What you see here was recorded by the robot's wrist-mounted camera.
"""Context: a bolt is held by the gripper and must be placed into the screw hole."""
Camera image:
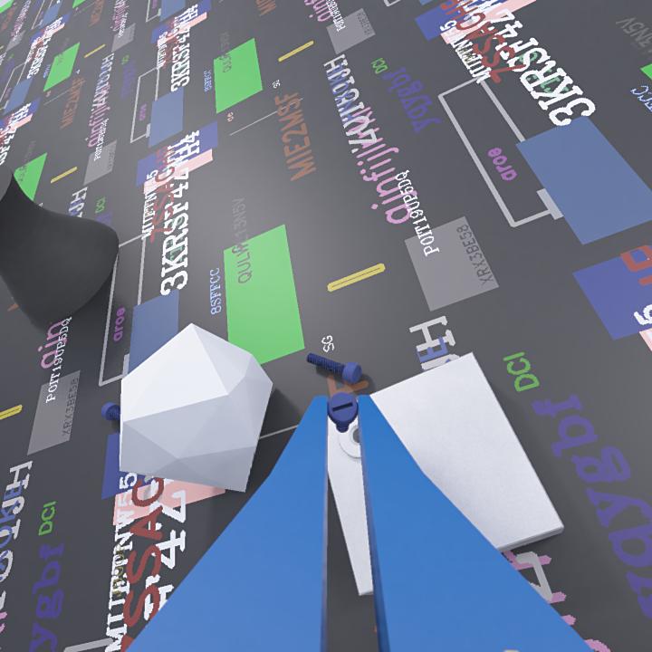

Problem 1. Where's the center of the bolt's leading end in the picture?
(342, 426)

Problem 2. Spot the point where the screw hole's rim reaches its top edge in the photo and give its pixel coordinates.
(358, 427)

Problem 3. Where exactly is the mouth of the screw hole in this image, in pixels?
(358, 434)

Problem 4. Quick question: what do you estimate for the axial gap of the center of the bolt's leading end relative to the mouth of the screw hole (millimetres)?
19.2 mm

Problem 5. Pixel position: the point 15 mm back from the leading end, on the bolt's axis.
(342, 416)

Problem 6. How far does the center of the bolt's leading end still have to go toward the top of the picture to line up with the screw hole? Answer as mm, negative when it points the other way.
2.2

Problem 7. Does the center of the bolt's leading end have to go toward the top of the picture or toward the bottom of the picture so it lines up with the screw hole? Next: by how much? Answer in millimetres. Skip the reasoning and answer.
Up, 2.2 mm

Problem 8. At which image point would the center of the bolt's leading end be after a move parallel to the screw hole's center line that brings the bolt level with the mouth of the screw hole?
(359, 440)

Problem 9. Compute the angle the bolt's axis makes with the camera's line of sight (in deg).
12°

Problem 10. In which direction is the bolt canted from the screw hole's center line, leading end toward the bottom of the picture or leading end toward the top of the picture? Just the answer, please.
Up

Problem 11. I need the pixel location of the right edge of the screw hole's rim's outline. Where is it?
(366, 433)

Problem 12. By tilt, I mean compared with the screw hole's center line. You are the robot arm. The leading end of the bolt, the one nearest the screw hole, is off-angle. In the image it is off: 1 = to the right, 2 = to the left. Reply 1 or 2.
2

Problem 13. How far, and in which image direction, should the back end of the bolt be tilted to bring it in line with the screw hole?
20° to the left

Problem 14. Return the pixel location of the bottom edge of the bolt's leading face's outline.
(342, 433)

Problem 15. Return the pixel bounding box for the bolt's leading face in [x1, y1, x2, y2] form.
[335, 419, 349, 433]

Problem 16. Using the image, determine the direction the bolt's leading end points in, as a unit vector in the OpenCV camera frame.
[0.03, 0.41, 0.91]
